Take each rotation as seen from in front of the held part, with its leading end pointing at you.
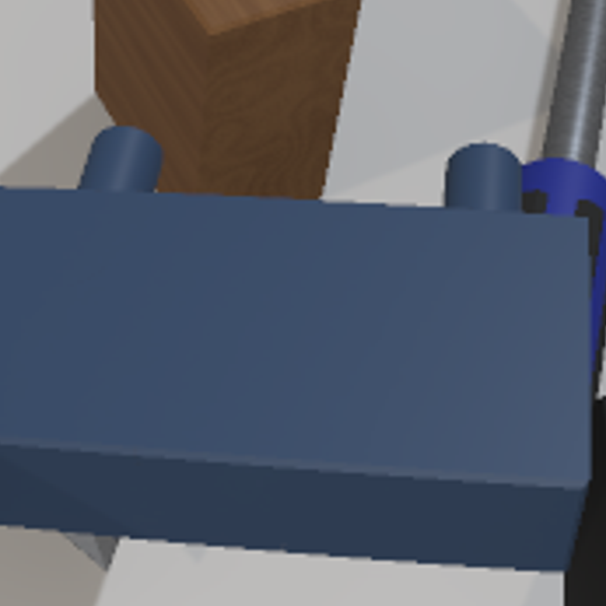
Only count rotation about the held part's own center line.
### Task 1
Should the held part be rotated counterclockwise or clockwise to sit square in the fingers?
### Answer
counterclockwise
